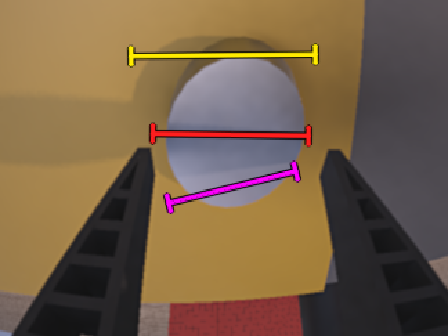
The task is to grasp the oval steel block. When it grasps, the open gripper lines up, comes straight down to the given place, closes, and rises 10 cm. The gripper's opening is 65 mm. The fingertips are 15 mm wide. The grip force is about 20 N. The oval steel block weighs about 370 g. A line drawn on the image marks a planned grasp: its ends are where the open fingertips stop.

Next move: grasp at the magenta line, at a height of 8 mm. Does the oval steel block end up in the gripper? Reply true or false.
false
